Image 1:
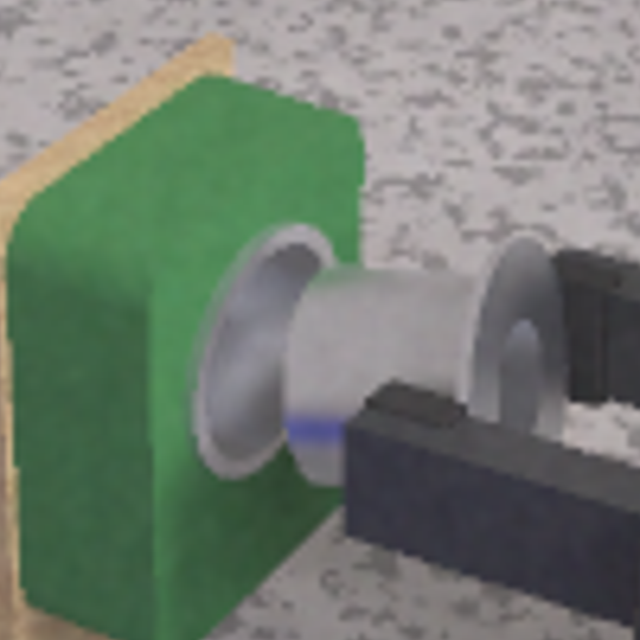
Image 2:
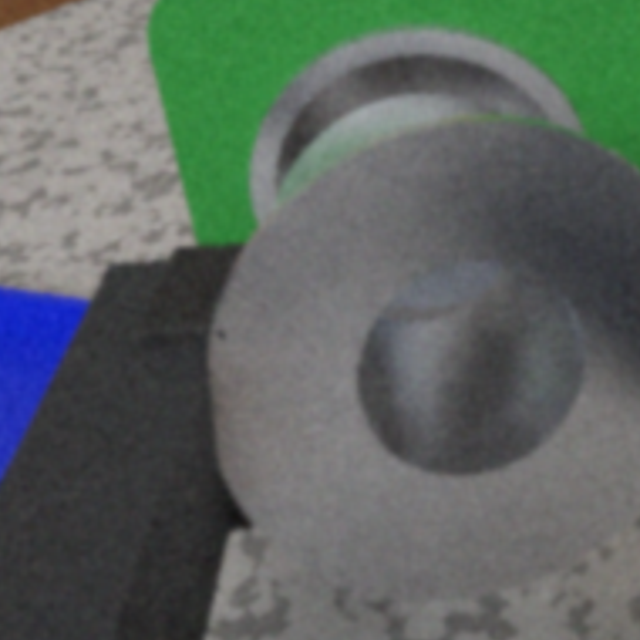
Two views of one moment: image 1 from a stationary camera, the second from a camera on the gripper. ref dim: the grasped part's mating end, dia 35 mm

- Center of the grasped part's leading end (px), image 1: (327, 374)
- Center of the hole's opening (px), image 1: (269, 352)
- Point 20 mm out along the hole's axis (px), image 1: (375, 389)
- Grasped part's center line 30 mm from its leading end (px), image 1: (504, 385)
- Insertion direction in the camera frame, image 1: [-0.87, -0.28, 0.39]
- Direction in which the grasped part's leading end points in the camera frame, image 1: [-0.94, -0.05, 0.33]
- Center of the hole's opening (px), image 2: (423, 186)
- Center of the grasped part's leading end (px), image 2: (421, 238)
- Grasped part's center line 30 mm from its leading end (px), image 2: (468, 356)
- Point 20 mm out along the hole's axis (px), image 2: (420, 280)
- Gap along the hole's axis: 1.10 cm
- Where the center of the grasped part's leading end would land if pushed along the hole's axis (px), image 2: (423, 189)
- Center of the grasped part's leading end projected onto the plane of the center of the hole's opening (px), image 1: (268, 354)
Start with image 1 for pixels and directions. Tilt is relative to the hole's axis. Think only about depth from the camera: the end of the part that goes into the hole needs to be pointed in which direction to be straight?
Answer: Away from the camera
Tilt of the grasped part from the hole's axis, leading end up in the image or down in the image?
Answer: Down
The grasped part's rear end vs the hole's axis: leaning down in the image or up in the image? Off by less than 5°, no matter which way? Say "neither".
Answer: Up
